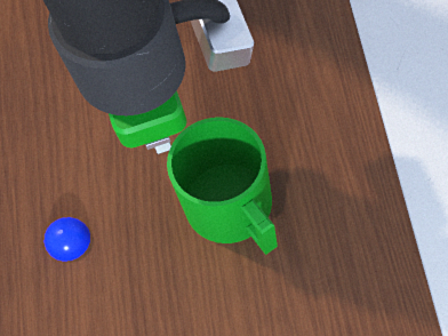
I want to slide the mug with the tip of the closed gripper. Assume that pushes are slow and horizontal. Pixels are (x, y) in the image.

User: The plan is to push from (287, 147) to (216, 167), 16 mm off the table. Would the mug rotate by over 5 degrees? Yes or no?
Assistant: Yes
